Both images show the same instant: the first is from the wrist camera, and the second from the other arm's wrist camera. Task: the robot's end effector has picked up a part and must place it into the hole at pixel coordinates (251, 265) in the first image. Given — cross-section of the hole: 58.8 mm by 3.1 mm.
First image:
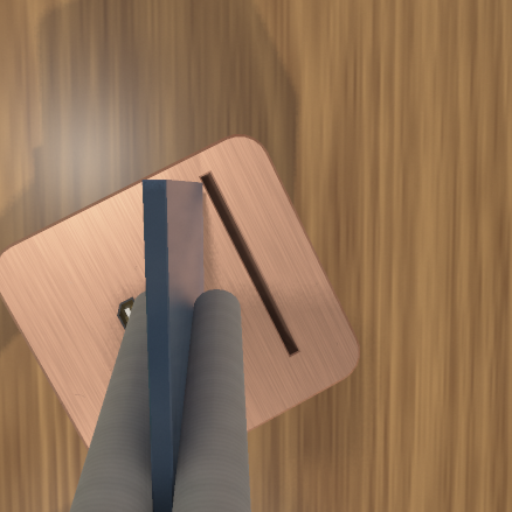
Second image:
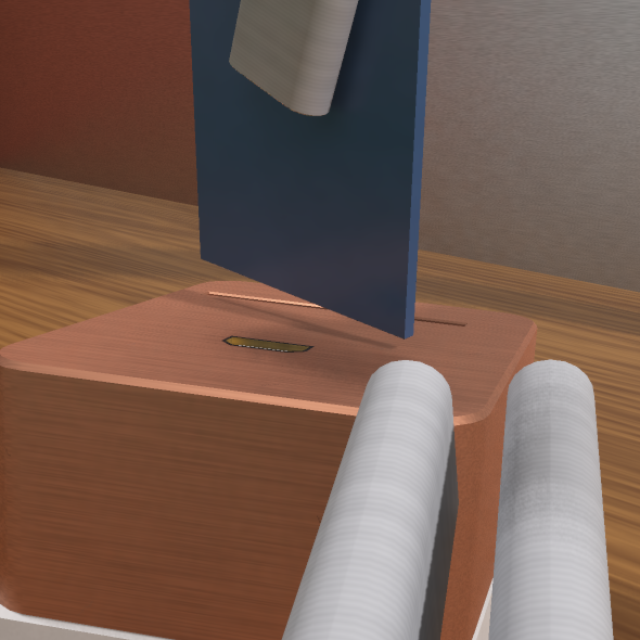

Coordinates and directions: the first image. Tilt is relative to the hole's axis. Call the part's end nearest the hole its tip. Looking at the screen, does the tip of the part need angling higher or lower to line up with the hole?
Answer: Lower
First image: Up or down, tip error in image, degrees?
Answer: Up 6.0°
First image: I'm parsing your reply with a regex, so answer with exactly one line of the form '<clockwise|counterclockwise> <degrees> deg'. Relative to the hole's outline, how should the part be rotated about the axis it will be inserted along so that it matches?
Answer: counterclockwise 26.2 deg
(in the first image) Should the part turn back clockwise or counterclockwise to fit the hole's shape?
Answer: counterclockwise
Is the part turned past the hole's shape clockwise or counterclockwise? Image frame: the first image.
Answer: clockwise
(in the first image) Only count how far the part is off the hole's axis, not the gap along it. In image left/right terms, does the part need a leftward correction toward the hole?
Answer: No
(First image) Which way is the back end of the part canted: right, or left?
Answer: It's canted left.
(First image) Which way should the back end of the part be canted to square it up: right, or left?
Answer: It should be canted right.
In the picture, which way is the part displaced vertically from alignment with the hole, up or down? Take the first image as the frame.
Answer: Down
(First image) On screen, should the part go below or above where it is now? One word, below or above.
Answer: above
